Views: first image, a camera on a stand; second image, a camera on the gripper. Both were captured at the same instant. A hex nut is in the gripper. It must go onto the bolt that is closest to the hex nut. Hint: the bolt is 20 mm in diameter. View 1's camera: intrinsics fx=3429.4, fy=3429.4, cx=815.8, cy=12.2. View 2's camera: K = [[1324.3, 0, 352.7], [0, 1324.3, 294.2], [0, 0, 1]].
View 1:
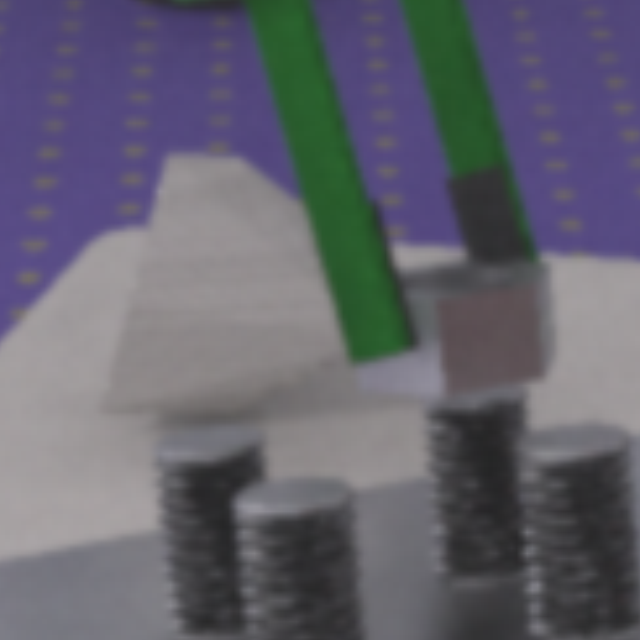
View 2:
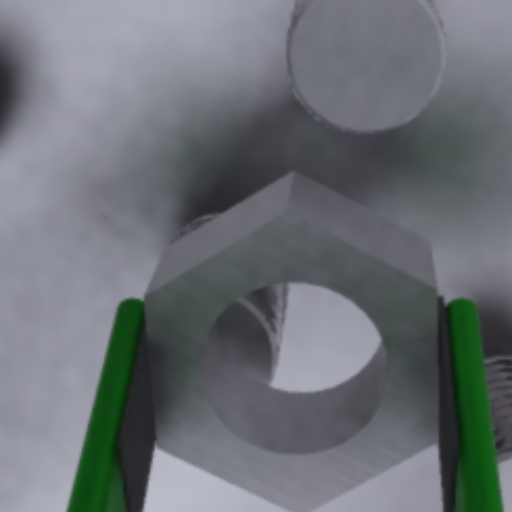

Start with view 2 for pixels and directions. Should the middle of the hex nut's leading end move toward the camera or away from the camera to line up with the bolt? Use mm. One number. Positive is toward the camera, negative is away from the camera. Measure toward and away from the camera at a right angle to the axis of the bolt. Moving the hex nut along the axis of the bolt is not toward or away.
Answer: -10.9

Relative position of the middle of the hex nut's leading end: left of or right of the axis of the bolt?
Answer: Right
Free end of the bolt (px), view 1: (473, 389)
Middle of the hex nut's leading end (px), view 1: (460, 374)
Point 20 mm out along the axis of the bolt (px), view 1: (464, 280)
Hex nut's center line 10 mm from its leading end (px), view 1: (455, 318)
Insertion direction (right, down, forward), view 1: [0.07, 0.99, 0.13]
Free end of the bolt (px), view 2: (203, 357)
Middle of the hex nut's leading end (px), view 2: (300, 315)
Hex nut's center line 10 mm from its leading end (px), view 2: (297, 346)
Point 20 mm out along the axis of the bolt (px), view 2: (185, 424)
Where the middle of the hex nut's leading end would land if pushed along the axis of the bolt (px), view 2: (302, 296)
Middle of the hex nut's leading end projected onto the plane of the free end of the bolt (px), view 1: (463, 411)
